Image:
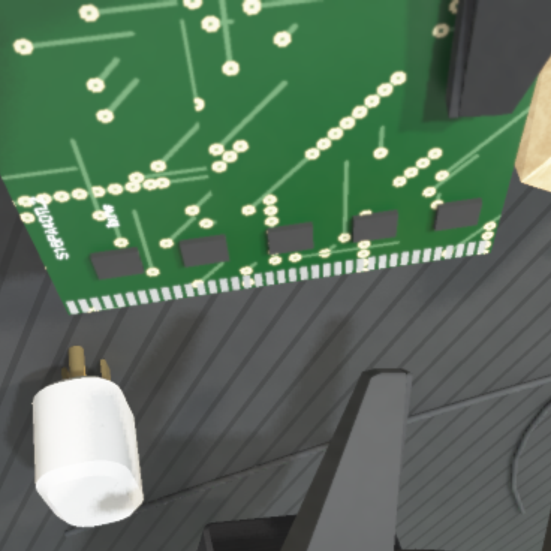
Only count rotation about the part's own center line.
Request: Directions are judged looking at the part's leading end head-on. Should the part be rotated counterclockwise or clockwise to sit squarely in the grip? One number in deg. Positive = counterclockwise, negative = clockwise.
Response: 9

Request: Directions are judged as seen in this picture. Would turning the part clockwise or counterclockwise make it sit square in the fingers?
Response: clockwise
